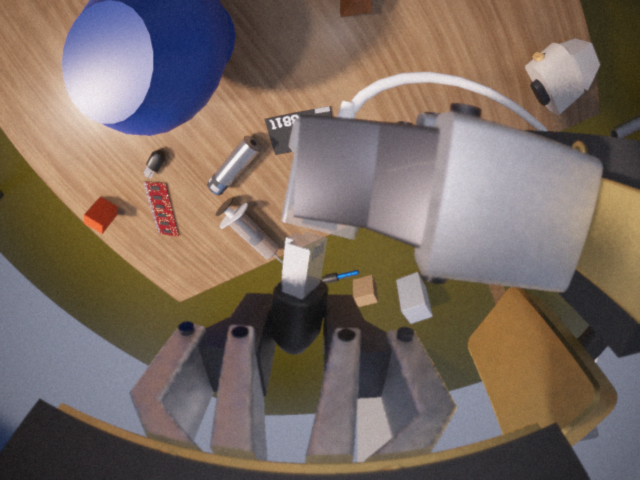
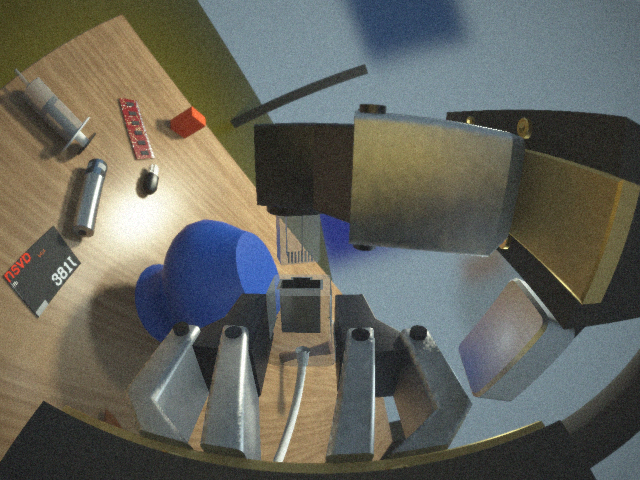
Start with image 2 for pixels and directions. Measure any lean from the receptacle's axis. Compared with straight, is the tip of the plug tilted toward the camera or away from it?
The tip is tilted 4° away from the camera.
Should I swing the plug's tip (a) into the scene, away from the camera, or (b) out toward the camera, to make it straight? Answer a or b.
b
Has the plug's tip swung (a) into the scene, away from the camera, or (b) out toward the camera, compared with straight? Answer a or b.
a
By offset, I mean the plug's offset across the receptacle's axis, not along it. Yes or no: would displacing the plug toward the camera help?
Yes
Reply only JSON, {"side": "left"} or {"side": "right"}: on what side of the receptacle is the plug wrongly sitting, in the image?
{"side": "left"}
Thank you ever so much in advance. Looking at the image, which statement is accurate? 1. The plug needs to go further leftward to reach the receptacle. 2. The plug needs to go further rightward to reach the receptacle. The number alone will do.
2
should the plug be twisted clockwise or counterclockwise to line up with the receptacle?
clockwise
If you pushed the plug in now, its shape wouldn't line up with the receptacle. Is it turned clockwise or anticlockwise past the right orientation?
It's turned anticlockwise past it.
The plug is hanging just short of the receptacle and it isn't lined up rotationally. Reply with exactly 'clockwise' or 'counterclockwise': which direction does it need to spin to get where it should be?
clockwise
